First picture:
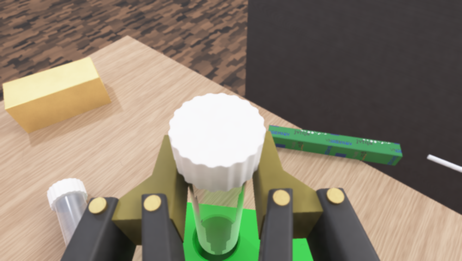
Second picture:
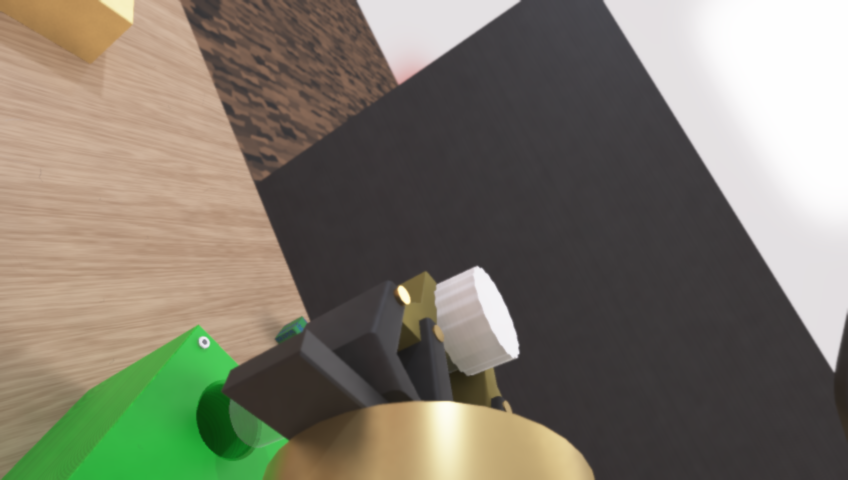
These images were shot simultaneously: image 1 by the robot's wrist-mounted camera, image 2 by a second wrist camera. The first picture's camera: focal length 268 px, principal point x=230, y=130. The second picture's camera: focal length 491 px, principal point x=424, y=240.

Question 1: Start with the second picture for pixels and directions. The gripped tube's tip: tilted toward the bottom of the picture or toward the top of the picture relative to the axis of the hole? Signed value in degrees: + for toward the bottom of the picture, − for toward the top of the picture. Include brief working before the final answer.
Tip at x=253, y=414
50 mm back along its center line: x=370, y=364
If it were straight, that would be at x=365, y=359
The difference has a component of 6.6 px toward the bottom of the picture
At about 3.18 px/mm, that's 6.6 / 3.18 = 2.1 mm
Its rear end leans asin(2.1 / 50) = 2° that way, so its tip points toward the top of the picture
=> -2

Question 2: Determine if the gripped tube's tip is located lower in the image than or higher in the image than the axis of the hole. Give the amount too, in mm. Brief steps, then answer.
Tip at x=253, y=414, hole at x=231, y=418
Gap along the axis ≈ 9.9 mm
Pushed straight in, it lands at x=233, y=424
Its miss has a component of 5.9 px toward the bottom of the picture
Scale that way ≈ 2.84 px/mm
Offset = 5.9 / 2.84 = 2.1 mm
=> 2.1 mm lower

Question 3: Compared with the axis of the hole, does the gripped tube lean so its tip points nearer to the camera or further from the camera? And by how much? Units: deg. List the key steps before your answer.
Tip at x=253, y=414
50 mm back along its center line: x=370, y=364
If it were straight, that would be at x=365, y=359
The difference has a component of 2.4 px further from the camera
At about 1.63 px/mm, that's 2.4 / 1.63 = 1.5 mm
Its rear end leans asin(1.5 / 50) = 2° that way, so its tip points nearer to the camera
=> 2° nearer
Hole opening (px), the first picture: x=216, y=237
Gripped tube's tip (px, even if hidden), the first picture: x=218, y=233
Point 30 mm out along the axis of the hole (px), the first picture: x=213, y=218
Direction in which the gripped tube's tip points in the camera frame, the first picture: [-0.03, 0.64, 0.77]
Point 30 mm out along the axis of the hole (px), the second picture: x=293, y=388
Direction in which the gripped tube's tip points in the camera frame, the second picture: [-0.86, 0.42, 0.30]
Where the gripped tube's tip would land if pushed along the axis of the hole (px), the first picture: x=219, y=239

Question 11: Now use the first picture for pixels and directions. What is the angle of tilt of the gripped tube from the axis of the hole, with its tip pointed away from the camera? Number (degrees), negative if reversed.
1

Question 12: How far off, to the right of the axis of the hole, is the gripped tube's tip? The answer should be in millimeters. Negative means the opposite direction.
1.3

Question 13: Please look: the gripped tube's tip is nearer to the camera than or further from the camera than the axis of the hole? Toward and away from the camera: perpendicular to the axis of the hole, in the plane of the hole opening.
Nearer
